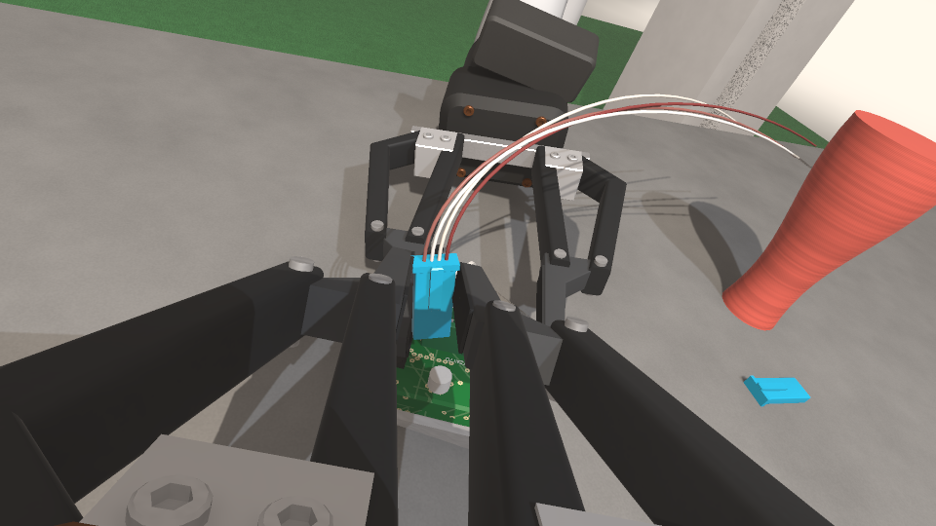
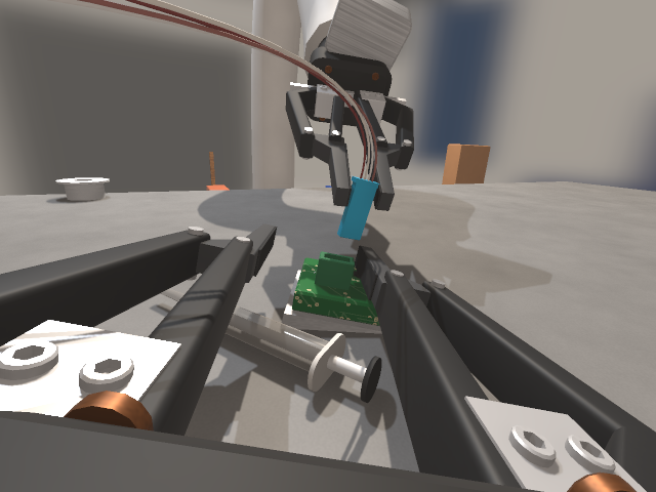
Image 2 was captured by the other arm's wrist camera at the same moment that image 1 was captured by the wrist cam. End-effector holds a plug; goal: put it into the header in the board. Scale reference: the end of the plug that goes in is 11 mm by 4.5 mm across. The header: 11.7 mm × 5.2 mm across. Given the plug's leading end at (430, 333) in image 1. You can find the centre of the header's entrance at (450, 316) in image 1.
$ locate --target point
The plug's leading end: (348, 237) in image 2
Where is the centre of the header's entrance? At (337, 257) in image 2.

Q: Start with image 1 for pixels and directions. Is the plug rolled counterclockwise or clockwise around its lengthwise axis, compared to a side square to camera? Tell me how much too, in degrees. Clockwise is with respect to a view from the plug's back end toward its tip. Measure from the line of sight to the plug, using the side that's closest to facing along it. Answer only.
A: 11° counterclockwise

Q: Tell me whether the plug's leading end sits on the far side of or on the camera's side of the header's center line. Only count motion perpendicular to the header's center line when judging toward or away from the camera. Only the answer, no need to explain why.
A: camera's side

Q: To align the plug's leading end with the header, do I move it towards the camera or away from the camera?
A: away

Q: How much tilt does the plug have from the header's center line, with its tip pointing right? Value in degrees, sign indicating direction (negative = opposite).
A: 5

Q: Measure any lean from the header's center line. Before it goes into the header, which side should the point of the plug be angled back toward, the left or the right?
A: It should be angled back toward the left.

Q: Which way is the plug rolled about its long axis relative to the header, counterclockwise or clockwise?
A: counterclockwise

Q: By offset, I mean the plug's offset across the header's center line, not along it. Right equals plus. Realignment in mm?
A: 5.0 mm

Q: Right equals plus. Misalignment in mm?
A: -5.0 mm

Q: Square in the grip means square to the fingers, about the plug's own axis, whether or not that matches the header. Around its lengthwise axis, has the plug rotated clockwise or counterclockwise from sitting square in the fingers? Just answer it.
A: counterclockwise
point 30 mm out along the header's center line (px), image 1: (465, 244)
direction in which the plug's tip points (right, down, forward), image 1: [-0.07, 0.78, 0.62]
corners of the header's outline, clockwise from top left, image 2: (324, 253), (350, 258), (350, 262), (323, 257)
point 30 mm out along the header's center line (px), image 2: (351, 190)
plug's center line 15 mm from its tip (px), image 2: (357, 207)
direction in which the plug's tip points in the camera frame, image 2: [-0.27, 0.92, 0.28]
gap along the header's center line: 5.7 mm
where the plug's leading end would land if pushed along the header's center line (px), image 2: (346, 248)
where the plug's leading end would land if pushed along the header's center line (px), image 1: (428, 346)

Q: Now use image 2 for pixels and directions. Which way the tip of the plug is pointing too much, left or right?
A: It points too much to the left.
